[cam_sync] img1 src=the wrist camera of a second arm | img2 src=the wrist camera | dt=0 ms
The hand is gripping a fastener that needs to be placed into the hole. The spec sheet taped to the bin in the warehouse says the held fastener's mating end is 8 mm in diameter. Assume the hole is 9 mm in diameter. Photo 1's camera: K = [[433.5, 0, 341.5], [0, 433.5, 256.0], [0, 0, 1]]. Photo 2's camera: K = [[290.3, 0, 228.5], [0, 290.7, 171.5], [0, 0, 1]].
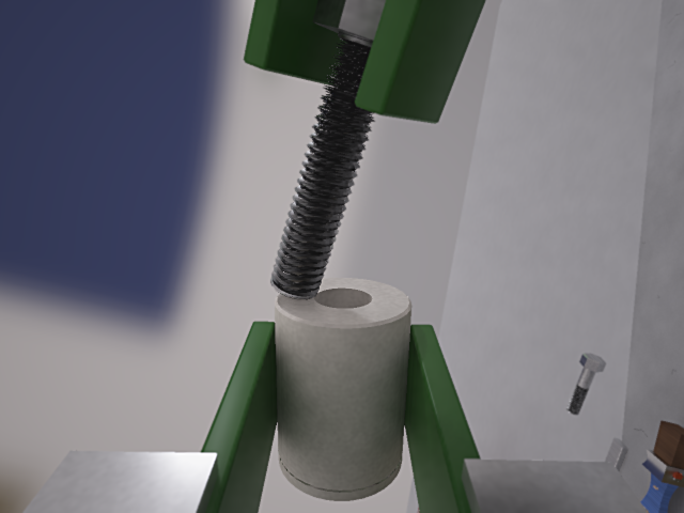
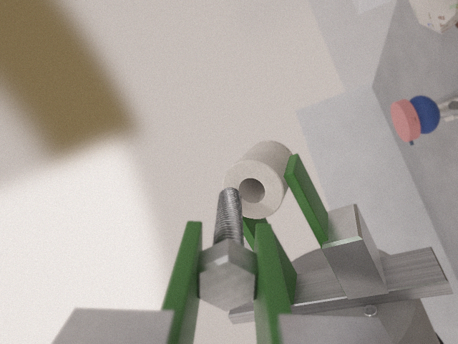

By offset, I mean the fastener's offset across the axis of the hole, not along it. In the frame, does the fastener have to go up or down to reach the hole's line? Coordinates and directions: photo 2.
It has to go up in the frame.
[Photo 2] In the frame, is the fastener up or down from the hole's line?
It's down from the line in the frame.
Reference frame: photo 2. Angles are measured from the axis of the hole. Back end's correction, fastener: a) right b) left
b
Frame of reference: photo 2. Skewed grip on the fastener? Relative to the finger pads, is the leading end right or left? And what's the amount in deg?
0.0°
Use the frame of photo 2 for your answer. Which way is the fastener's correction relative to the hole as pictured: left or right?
Right
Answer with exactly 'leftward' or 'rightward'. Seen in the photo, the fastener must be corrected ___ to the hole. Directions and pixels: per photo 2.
rightward
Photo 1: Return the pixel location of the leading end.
(294, 286)
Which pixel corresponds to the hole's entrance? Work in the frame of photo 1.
(343, 297)
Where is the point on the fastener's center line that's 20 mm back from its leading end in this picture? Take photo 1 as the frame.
(330, 165)
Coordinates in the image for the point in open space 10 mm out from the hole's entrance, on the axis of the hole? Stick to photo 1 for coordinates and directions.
(344, 234)
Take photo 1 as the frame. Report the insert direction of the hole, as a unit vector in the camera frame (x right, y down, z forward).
[-0.02, 0.97, 0.26]
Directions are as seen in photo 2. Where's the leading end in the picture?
(229, 197)
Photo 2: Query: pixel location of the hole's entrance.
(251, 190)
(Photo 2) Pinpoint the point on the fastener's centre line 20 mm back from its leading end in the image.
(228, 228)
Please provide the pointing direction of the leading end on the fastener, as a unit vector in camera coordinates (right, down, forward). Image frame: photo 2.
[0.02, -0.34, 0.94]
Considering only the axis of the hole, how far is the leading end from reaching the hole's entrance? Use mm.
1.3 mm
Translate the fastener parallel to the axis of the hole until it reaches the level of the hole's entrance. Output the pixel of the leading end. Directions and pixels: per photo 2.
(231, 195)
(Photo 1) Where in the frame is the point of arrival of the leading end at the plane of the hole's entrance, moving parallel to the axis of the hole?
(294, 294)
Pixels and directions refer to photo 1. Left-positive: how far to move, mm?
-7.7 mm
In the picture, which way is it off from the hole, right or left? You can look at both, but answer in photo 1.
left
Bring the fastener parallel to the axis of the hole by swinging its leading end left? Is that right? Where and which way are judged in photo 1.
no
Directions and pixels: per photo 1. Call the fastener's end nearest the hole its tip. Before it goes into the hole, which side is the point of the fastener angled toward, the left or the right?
It's angled toward the left.
